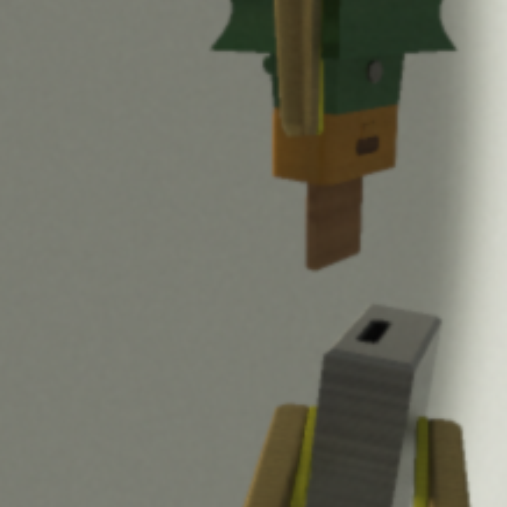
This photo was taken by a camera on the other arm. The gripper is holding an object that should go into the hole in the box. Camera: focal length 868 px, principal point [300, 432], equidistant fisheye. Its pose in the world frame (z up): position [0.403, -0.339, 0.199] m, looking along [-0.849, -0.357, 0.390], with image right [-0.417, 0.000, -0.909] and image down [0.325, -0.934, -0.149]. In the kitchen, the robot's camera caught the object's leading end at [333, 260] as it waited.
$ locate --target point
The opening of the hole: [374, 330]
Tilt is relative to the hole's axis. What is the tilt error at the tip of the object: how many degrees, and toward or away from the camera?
7° away from the camera

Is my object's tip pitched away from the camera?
Yes.

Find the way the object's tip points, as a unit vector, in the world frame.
[-0.13, -0.99, 0.08]

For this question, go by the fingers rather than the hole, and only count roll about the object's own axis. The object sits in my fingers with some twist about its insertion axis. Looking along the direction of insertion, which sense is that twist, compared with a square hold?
Clockwise

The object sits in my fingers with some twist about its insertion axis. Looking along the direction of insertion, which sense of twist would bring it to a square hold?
Counterclockwise

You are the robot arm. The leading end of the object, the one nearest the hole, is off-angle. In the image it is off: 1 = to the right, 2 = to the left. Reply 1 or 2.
1

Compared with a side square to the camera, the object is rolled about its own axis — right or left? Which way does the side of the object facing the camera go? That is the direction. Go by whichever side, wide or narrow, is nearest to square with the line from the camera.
left

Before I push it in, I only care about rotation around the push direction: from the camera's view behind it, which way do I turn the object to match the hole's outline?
Counterclockwise

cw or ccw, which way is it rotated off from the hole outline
cw

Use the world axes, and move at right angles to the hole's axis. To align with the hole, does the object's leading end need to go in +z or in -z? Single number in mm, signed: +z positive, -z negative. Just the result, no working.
-9.5

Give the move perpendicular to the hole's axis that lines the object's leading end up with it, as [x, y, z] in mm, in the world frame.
[-1.6, -1.1, -9.5]

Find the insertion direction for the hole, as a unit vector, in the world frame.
[0.00, -0.99, 0.12]

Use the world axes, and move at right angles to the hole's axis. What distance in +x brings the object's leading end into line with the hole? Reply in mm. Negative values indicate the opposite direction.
-1.6

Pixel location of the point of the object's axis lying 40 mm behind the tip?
[339, 49]

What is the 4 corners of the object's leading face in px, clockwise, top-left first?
[305, 268], [350, 250], [360, 253], [315, 271]

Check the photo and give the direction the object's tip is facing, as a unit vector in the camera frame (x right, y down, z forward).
[-0.01, 0.87, 0.50]

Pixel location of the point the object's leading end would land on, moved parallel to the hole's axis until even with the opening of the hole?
[326, 321]
